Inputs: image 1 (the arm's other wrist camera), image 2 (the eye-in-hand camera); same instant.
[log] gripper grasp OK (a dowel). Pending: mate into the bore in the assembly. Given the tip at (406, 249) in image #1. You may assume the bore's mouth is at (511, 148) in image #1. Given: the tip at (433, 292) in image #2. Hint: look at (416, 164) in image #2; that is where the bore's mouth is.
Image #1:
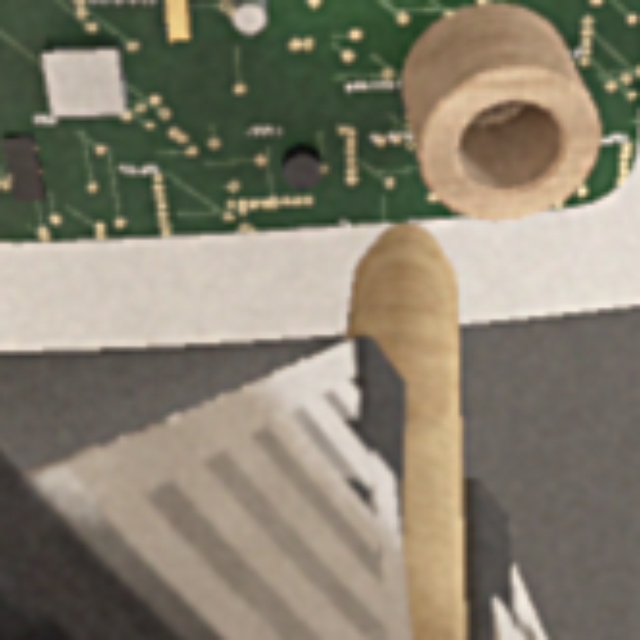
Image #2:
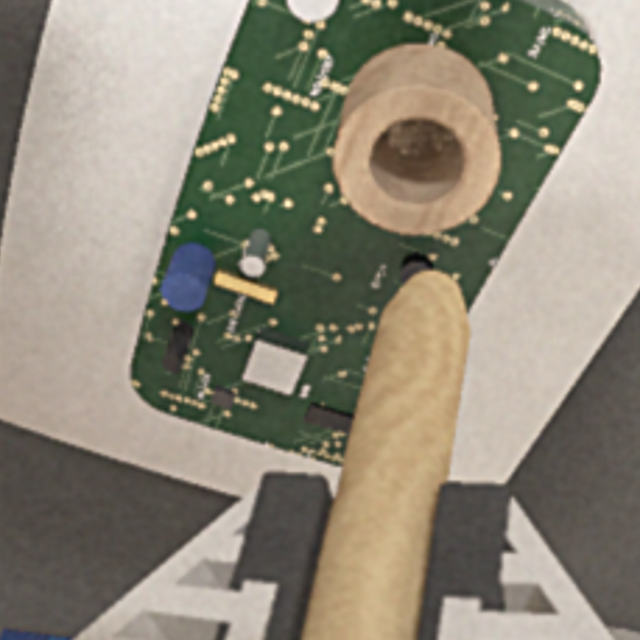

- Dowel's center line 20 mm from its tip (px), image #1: (400, 361)
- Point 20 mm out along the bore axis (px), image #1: (551, 259)
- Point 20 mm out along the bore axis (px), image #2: (415, 251)
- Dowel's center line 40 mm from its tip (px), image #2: (377, 565)
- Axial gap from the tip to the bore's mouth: 6.6 mm
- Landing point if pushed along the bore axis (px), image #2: (432, 263)
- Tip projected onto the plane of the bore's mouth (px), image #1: (399, 214)
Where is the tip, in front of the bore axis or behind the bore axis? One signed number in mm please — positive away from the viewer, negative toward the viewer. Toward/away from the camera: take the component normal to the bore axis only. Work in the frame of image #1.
+4.8
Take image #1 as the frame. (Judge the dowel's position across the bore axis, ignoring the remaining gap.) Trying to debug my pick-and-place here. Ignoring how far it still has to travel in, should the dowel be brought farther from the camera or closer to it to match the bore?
Closer
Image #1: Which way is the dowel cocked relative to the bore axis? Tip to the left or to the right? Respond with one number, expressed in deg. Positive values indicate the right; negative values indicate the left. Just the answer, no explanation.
+7
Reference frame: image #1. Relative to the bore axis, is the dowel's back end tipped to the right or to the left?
Left
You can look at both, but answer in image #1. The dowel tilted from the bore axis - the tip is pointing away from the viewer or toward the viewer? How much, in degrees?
Away, 8 degrees
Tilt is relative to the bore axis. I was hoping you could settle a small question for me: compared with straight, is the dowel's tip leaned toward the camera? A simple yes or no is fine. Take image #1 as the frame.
No
